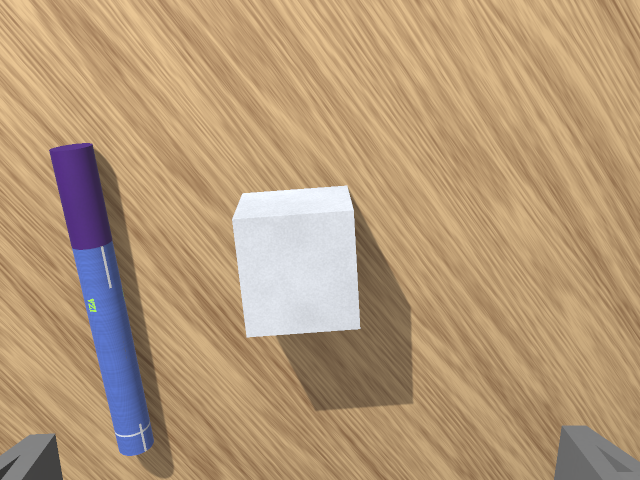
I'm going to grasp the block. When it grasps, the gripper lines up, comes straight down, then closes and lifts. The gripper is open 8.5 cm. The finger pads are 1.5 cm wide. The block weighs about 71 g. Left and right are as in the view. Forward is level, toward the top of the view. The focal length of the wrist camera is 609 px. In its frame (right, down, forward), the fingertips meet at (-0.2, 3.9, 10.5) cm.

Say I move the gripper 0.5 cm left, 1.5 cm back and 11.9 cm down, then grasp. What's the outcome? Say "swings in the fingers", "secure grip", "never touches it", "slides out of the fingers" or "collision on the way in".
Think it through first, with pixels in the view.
Open fingertips: (176, 281) and (410, 279)
Their height above the table: 4.3 cm
Way in: clear.
Between the pads: nothing. They close 0.5 cm short of it.
Answer: never touches it

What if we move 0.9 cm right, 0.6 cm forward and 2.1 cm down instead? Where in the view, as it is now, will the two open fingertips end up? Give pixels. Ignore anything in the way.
(144, 372) and (564, 366)

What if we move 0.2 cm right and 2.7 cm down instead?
(117, 385) and (516, 379)
